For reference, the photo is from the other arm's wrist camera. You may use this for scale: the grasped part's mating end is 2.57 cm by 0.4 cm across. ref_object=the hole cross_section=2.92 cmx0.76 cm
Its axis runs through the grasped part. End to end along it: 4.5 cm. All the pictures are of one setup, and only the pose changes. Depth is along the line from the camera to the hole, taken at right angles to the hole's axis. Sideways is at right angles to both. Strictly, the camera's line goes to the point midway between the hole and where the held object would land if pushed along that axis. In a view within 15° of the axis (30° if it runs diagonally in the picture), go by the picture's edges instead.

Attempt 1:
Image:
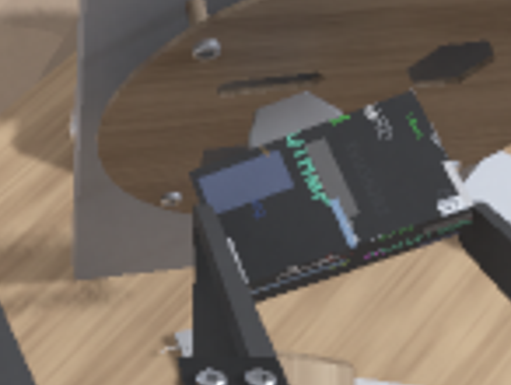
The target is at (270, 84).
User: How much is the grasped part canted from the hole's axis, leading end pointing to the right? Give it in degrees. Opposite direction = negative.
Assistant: -7

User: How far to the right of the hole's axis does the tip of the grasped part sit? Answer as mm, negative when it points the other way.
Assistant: 2

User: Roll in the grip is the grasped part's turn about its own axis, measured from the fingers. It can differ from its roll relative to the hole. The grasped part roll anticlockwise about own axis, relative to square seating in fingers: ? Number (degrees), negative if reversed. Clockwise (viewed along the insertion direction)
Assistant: 17

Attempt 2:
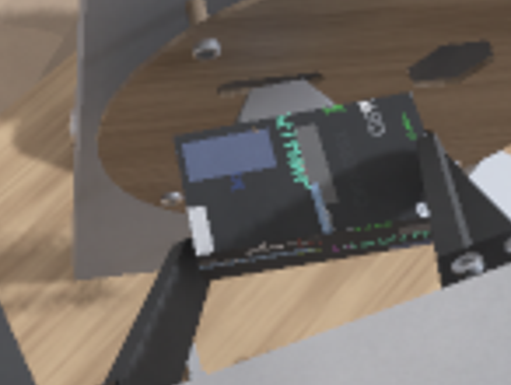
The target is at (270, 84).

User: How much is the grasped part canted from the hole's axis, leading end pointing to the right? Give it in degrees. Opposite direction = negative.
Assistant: 1

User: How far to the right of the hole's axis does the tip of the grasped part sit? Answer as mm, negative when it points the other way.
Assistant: 1

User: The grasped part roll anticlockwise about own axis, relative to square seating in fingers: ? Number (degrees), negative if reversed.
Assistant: -23

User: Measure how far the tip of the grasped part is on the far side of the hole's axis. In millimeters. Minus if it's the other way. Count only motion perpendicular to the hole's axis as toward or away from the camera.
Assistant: -5

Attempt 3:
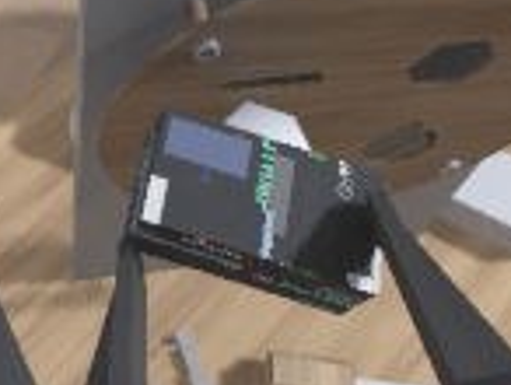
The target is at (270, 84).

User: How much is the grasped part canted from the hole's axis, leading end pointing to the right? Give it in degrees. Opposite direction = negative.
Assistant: 20

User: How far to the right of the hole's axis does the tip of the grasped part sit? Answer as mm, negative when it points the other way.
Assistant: -2

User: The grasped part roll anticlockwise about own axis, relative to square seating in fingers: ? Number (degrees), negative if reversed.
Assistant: -28

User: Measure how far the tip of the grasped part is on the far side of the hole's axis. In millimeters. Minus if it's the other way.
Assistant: 1

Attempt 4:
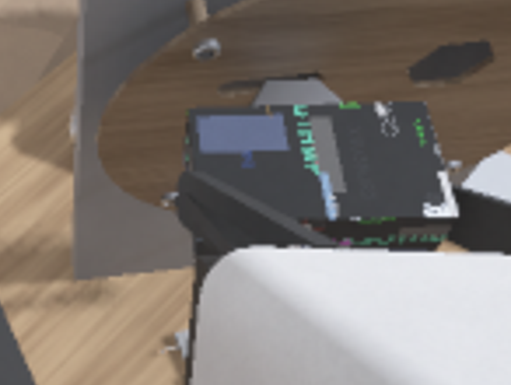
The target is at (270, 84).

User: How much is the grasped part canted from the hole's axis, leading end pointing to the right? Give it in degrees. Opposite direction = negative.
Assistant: 5

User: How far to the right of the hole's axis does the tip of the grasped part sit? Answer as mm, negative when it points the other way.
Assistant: 5

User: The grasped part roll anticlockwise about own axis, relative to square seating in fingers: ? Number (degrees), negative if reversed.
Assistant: 14

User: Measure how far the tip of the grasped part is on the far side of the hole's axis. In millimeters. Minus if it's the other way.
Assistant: -2

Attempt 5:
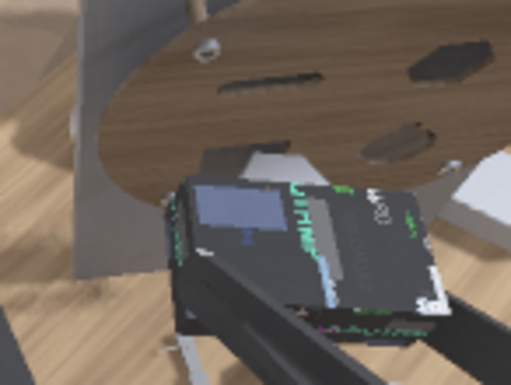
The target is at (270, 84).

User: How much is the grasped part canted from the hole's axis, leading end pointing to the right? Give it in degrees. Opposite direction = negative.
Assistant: 4

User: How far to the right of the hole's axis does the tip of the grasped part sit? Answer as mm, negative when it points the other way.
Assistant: -3

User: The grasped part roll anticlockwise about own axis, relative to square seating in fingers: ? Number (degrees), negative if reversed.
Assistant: 19

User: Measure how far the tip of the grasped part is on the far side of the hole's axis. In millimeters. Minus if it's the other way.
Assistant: 0

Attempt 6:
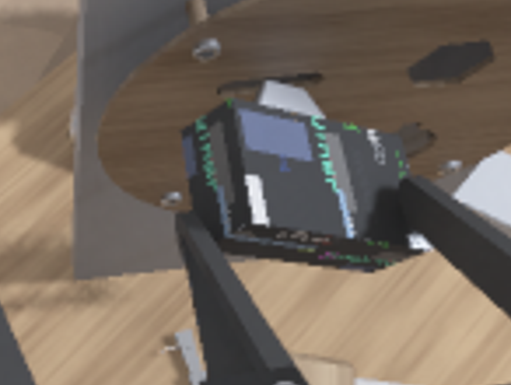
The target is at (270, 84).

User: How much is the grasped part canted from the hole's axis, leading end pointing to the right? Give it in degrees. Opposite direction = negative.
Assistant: 4

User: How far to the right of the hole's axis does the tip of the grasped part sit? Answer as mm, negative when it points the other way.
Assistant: 3

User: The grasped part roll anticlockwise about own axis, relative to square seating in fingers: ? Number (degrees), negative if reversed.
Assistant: -30

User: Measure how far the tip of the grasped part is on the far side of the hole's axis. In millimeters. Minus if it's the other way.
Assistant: 0

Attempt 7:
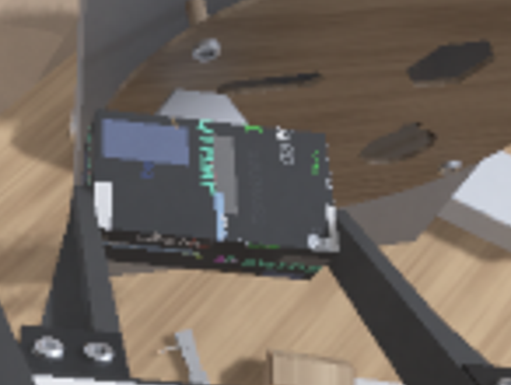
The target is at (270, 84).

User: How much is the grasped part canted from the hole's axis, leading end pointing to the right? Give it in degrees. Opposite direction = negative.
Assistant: 9

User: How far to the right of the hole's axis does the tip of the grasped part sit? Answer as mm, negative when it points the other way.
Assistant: -19

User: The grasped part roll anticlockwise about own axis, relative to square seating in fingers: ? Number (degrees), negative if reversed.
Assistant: -1

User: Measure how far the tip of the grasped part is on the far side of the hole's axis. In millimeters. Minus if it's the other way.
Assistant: -7

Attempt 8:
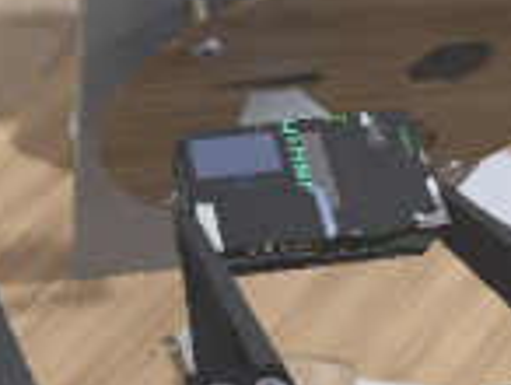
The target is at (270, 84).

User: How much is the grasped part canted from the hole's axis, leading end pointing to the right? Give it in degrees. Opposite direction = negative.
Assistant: 0

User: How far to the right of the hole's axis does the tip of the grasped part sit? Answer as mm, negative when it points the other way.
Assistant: 0

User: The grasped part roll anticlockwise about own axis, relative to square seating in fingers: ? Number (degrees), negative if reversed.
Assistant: 0

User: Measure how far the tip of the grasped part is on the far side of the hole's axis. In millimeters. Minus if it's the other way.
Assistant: 0
